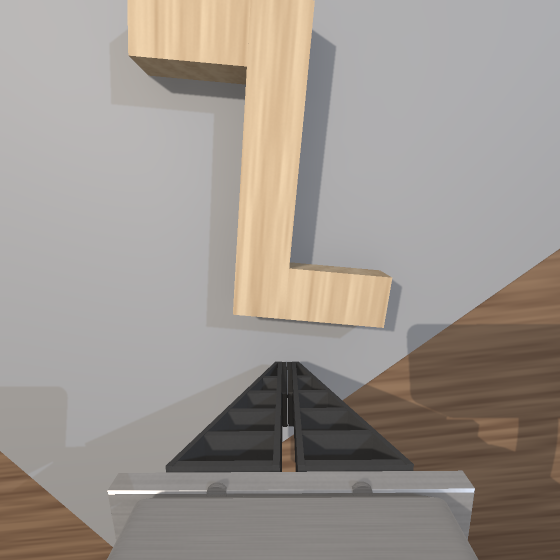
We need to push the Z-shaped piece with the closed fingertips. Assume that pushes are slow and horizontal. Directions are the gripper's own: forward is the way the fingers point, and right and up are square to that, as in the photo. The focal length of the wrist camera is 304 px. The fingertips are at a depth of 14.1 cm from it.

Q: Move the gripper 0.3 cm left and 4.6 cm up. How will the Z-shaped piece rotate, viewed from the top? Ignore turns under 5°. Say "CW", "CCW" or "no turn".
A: no turn

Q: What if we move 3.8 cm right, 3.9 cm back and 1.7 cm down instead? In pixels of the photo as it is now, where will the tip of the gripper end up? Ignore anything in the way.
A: [397, 478]

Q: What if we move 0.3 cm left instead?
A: [281, 376]
